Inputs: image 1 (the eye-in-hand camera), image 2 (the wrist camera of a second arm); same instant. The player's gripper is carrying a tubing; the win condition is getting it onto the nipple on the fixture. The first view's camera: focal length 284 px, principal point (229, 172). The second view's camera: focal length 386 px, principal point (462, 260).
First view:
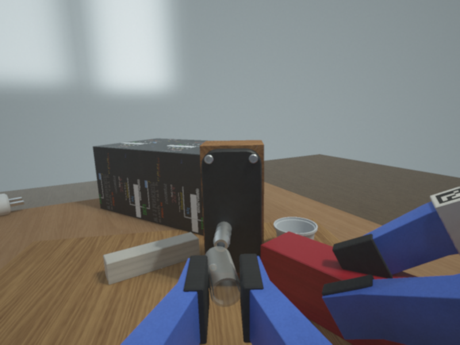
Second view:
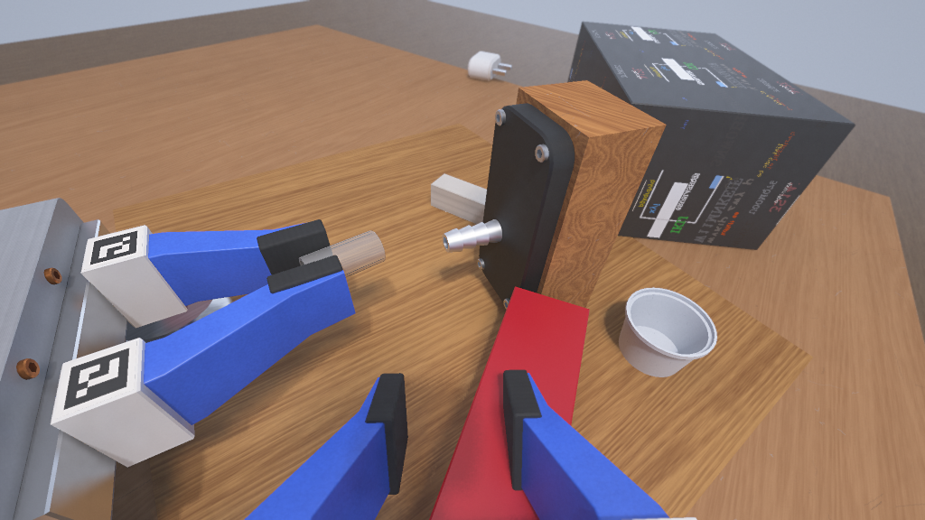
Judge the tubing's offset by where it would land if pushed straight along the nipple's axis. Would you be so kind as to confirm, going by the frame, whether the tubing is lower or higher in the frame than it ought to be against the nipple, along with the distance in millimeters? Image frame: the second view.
Higher, 5.2 mm
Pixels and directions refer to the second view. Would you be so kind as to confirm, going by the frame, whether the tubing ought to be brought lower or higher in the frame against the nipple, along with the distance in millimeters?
Lower, 5.2 mm
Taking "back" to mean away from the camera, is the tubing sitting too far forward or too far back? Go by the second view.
too far forward
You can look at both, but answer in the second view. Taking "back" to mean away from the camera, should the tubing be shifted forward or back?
back
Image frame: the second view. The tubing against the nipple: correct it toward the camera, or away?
away
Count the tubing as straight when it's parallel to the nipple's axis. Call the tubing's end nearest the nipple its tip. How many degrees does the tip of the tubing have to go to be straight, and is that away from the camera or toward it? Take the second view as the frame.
10°, toward the camera
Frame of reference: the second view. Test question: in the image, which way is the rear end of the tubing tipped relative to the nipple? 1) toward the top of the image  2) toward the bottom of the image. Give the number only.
2
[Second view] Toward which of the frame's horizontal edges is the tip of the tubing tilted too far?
Toward the top edge
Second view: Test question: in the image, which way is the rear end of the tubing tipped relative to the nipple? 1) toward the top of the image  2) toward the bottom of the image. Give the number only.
2
